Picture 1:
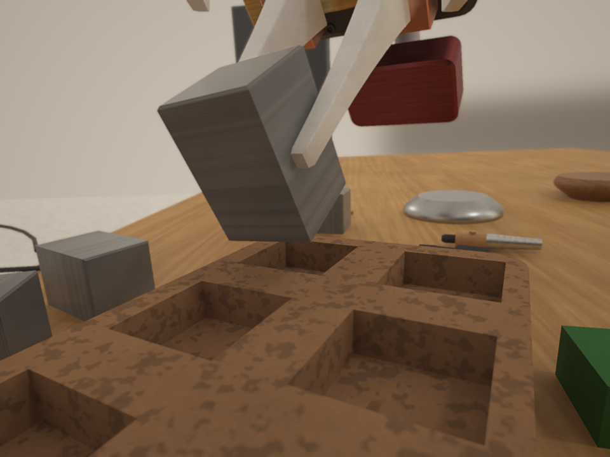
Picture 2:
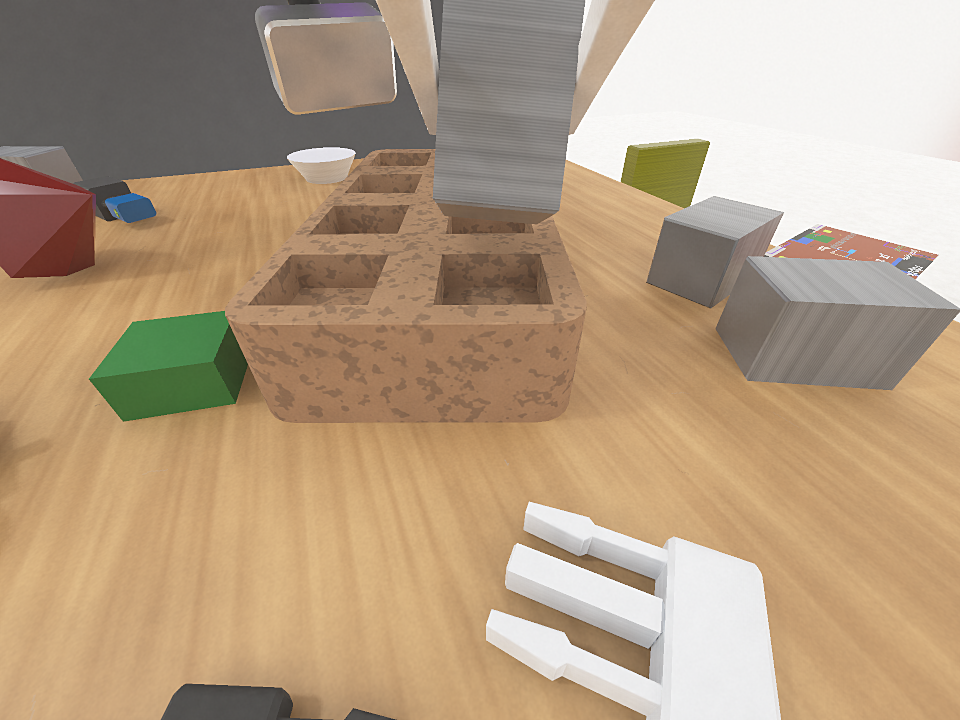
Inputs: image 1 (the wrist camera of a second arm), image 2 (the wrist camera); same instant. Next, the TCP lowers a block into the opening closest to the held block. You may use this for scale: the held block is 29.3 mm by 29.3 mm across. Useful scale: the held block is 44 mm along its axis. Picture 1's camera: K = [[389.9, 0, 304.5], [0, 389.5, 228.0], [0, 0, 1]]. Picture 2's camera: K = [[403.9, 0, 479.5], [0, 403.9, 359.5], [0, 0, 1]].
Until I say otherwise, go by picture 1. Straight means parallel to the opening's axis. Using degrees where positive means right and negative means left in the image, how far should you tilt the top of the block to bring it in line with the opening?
17°
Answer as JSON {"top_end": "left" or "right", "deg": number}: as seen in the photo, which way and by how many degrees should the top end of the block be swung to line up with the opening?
{"top_end": "right", "deg": 17}
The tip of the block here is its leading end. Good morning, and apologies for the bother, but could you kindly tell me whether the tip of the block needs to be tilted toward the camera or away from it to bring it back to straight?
Toward
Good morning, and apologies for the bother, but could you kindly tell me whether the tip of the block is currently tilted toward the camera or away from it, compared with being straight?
Away
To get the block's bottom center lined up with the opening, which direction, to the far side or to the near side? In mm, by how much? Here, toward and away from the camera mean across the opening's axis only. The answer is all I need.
far side, 5 mm
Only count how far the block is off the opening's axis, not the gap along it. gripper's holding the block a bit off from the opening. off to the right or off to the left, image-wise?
to the left
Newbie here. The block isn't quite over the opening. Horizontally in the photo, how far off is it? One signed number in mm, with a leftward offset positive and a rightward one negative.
+3 mm
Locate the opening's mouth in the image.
(300, 254)
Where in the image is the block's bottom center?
(289, 213)
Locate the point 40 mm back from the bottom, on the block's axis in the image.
(237, 91)
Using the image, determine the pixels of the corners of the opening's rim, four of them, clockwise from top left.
(237, 262), (285, 238), (358, 246), (320, 275)
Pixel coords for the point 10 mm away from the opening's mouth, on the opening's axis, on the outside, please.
(298, 225)
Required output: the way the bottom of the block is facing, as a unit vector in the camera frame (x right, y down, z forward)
[0.32, 0.78, 0.54]
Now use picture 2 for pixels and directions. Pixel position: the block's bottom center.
(493, 215)
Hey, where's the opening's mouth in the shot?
(492, 276)
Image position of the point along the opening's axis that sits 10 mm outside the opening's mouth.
(492, 242)
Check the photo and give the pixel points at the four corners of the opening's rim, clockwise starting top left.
(442, 254), (539, 253), (553, 304), (433, 304)
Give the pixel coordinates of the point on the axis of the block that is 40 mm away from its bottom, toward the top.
(508, 41)
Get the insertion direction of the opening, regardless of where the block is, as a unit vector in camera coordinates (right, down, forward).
[0.00, 0.78, 0.62]
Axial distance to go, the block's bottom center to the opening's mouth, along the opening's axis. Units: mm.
15 mm
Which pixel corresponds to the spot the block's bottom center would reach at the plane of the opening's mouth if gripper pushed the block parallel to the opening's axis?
(492, 268)
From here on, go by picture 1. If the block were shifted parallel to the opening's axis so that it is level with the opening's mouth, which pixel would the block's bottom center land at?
(292, 259)
